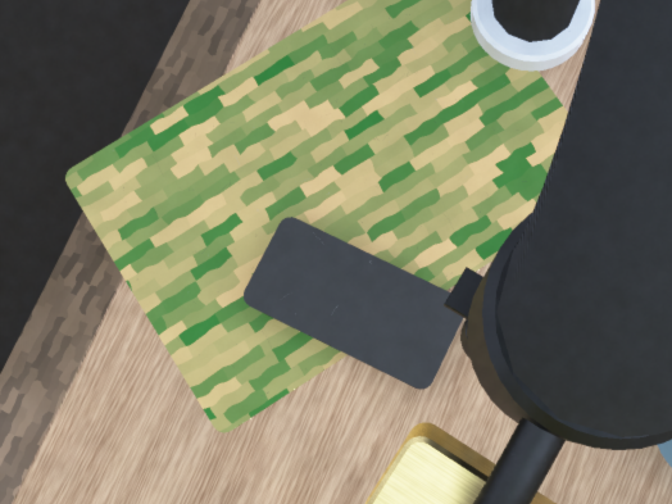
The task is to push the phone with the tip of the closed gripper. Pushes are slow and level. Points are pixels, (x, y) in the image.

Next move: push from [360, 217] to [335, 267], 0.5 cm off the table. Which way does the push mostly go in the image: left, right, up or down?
down

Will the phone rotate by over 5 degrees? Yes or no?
Yes
